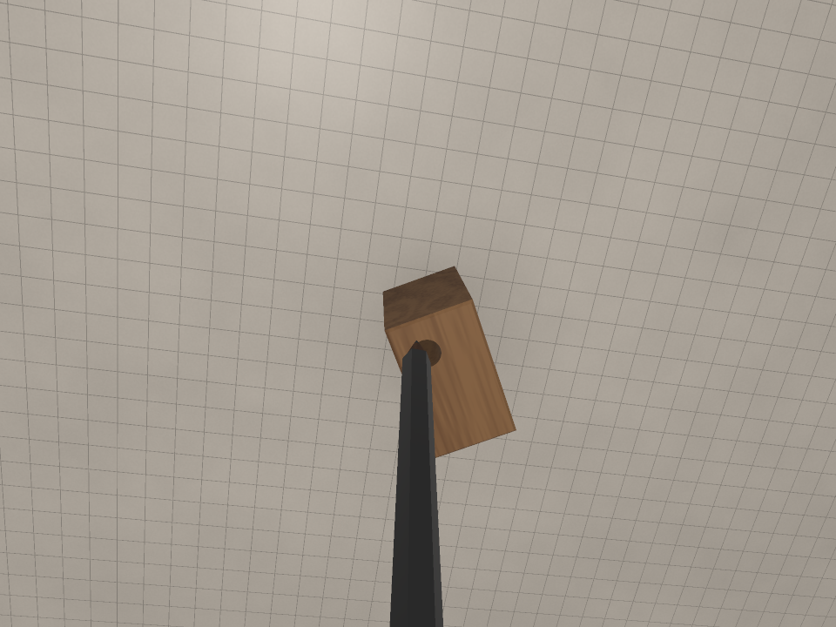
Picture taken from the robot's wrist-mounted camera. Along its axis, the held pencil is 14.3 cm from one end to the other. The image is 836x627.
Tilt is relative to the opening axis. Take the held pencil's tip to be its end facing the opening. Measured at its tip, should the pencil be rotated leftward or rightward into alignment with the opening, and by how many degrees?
Leftward, 4°
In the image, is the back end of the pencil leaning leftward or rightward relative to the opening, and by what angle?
Leftward, 4°
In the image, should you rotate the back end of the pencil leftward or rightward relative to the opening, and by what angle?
Rightward, 4°
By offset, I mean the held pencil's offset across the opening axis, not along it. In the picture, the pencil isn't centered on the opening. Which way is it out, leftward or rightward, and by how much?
Leftward, 2.4 mm
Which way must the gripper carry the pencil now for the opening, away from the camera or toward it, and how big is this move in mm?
Away from the camera, 6.0 mm.
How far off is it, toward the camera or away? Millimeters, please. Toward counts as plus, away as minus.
+6.0 mm
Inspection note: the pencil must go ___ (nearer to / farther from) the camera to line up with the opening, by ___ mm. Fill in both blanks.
Farther from, 6.0 mm
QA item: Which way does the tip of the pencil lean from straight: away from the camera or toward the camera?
The tip leans 4° toward the camera.
